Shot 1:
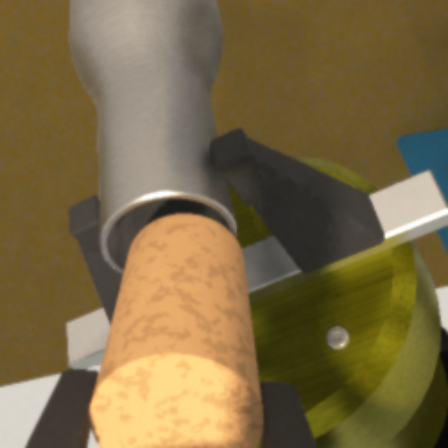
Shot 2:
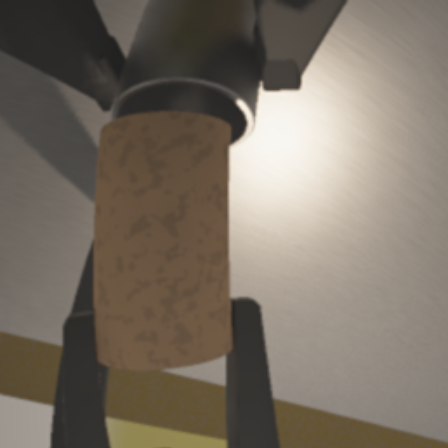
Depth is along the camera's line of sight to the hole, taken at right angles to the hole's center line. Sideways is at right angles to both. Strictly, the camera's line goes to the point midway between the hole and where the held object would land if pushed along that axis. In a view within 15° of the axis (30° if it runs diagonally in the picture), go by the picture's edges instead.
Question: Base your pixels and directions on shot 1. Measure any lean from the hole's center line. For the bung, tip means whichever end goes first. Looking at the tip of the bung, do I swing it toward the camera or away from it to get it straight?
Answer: Toward

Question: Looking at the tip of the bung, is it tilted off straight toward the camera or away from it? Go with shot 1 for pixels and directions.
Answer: Away

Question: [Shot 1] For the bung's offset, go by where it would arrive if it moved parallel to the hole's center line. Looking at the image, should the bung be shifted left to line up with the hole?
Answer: Yes

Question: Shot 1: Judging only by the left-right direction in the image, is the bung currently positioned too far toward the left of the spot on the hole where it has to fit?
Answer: No

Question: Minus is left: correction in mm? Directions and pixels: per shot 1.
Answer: -2.7 mm

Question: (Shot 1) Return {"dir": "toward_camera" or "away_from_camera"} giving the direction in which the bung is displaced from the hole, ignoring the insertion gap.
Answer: {"dir": "away_from_camera"}

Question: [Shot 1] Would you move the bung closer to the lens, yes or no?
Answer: Yes

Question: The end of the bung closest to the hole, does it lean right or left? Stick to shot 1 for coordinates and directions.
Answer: It leans right.
